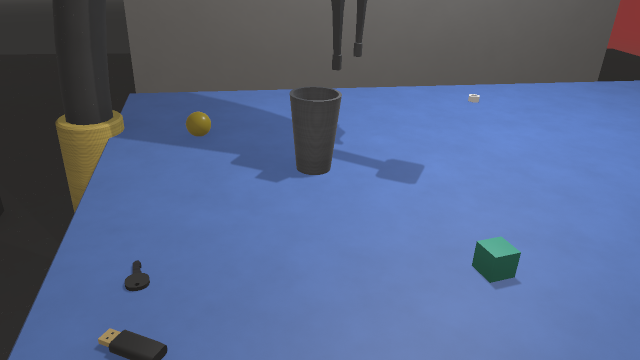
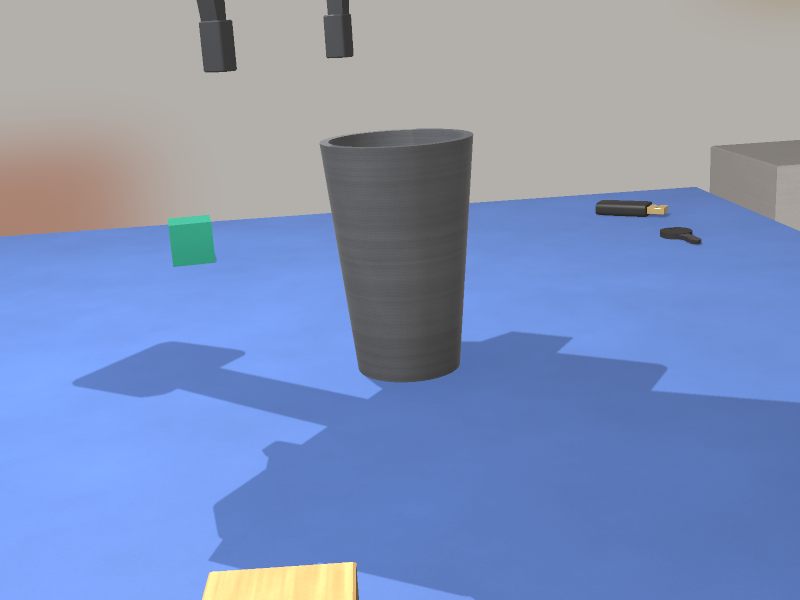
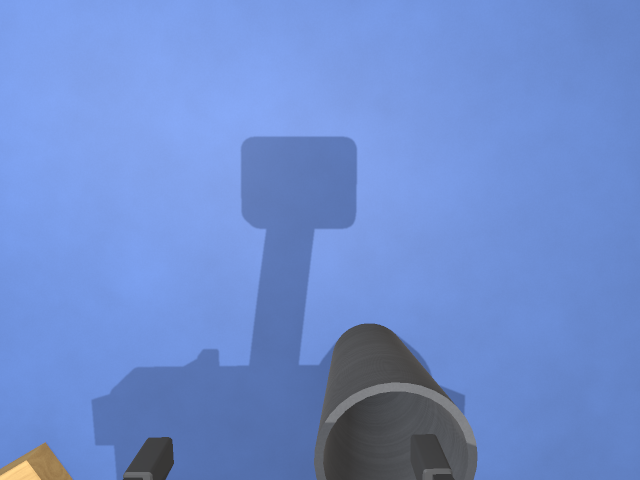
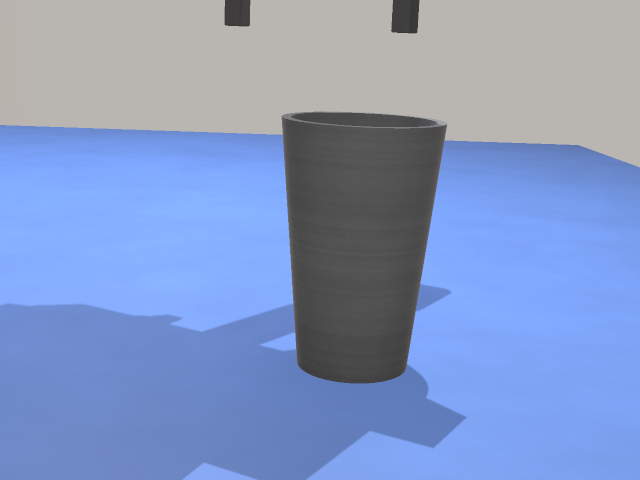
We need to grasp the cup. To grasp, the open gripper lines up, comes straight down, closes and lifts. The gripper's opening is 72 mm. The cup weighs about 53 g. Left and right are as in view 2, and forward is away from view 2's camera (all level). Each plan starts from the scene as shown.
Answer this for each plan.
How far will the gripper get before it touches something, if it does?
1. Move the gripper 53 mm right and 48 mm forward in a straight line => All the way
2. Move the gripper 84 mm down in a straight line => About 34 mm
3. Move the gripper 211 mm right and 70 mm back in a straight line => All the way
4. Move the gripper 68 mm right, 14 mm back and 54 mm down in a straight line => About 55 mm
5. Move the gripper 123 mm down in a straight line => About 33 mm
